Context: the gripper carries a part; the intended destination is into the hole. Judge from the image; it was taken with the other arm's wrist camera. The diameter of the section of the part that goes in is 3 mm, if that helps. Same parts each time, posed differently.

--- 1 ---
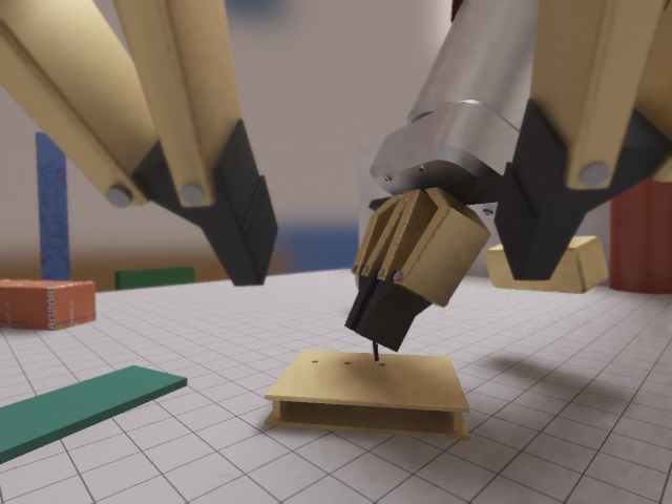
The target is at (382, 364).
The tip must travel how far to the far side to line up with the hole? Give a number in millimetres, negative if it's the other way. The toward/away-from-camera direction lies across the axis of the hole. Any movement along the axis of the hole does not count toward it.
+1.7
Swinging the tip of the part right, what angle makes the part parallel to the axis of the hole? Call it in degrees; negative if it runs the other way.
-7.2
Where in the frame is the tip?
(376, 361)
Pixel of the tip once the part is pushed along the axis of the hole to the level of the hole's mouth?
(376, 365)
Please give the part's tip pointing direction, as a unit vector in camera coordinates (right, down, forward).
[0.10, 0.95, -0.30]

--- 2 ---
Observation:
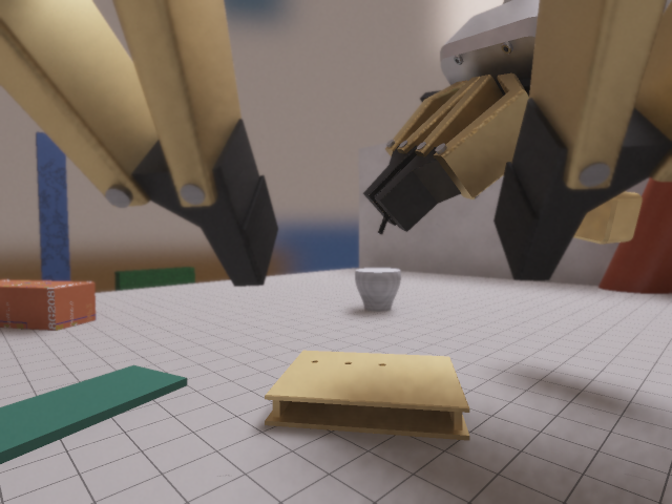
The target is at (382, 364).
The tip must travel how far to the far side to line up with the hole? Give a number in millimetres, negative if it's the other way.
-2.2
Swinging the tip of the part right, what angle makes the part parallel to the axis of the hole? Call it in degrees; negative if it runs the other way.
+19.8
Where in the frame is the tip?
(380, 233)
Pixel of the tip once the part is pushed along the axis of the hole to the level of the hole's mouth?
(380, 363)
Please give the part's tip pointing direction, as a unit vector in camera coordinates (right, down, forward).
[-0.32, 0.93, 0.19]

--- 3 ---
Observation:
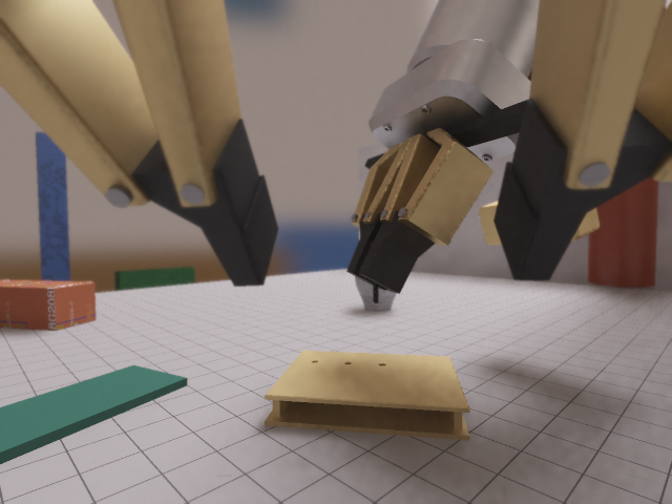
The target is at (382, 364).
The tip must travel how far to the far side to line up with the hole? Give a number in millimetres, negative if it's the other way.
-5.0
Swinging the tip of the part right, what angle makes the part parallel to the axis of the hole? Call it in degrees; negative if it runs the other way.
-0.5
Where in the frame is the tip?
(375, 303)
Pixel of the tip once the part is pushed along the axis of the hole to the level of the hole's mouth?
(376, 361)
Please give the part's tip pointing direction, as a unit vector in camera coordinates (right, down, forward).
[0.01, 1.00, 0.03]

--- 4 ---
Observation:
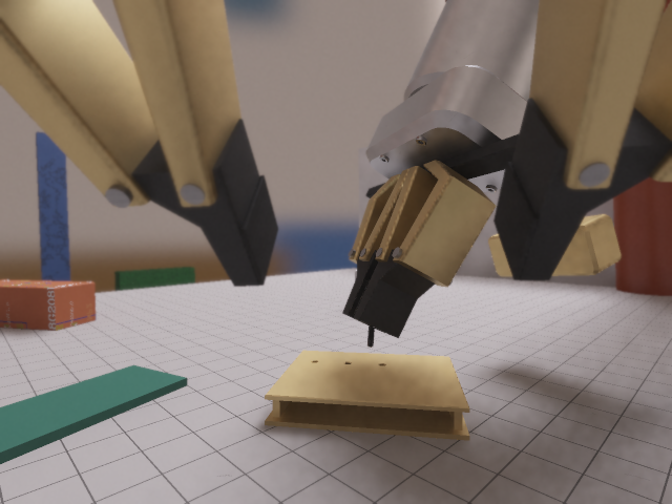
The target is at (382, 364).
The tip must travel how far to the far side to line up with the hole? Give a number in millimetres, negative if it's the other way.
+7.3
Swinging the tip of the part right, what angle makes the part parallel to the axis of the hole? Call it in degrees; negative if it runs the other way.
+4.5
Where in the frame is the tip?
(370, 346)
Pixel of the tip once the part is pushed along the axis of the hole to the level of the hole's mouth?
(370, 369)
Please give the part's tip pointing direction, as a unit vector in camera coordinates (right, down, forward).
[-0.06, 0.98, 0.18]

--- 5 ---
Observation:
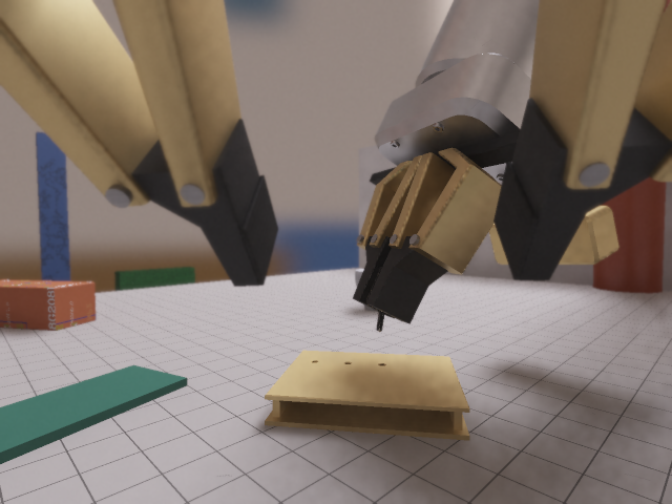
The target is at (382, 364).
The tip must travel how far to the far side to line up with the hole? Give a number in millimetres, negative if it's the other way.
+3.6
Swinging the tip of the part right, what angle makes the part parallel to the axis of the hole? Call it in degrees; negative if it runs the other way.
+7.6
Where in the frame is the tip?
(379, 330)
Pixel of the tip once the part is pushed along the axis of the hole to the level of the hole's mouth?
(379, 367)
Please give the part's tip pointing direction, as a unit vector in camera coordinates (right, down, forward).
[-0.10, 0.95, 0.30]

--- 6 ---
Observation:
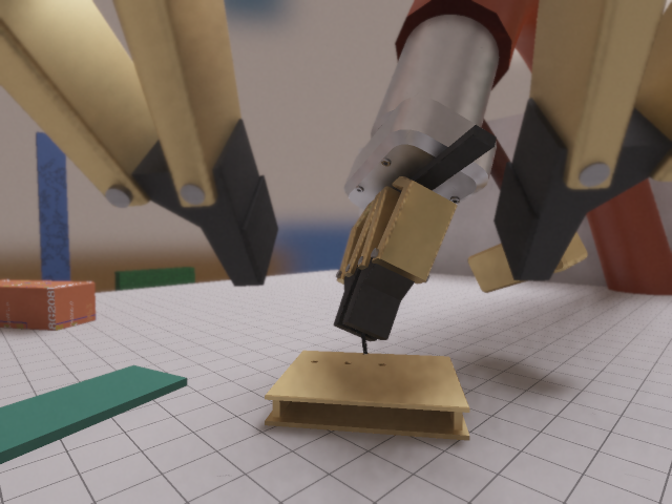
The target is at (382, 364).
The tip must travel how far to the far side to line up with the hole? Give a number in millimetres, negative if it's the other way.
+4.4
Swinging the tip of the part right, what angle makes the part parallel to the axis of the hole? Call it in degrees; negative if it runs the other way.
-7.8
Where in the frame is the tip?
(365, 354)
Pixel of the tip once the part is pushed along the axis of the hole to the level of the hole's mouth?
(365, 367)
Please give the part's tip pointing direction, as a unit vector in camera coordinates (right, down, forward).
[0.12, 0.97, -0.22]

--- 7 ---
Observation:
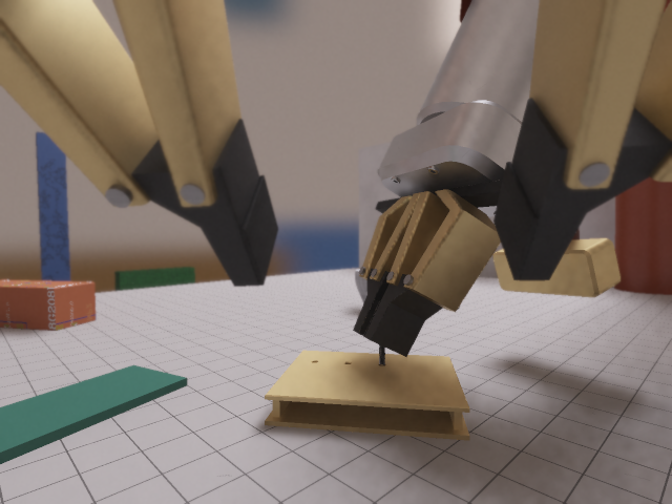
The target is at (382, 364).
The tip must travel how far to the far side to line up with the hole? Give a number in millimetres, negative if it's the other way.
0.0
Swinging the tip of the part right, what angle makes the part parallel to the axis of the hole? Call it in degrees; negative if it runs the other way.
0.0
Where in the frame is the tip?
(382, 364)
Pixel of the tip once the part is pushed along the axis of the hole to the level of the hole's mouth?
(382, 364)
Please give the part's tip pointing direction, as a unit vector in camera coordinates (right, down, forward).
[0.01, 1.00, 0.05]

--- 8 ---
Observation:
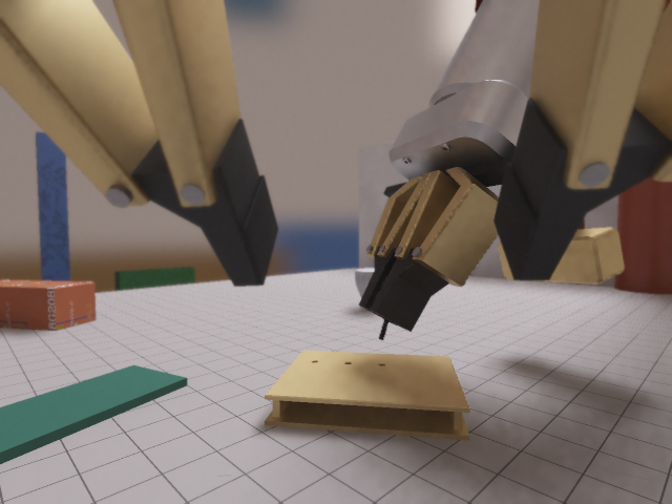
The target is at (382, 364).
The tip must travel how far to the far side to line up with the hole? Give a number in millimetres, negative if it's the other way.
-1.1
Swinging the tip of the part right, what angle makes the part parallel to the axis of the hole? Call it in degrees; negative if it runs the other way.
+16.4
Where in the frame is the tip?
(380, 339)
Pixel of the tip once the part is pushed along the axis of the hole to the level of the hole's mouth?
(381, 363)
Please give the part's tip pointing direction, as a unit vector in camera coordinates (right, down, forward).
[-0.29, 0.95, -0.08]
